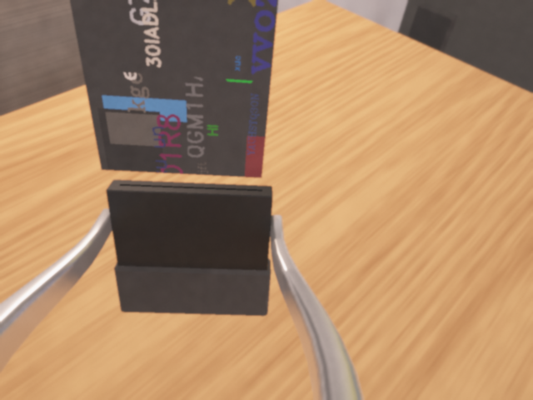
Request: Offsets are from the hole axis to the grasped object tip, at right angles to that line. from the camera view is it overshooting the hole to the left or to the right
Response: to the left
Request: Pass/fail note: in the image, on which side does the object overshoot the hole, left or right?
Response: Left
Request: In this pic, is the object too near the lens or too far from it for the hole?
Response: Too near
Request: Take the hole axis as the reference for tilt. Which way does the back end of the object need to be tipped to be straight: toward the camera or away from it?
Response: The back end needs to be tipped away from the camera.
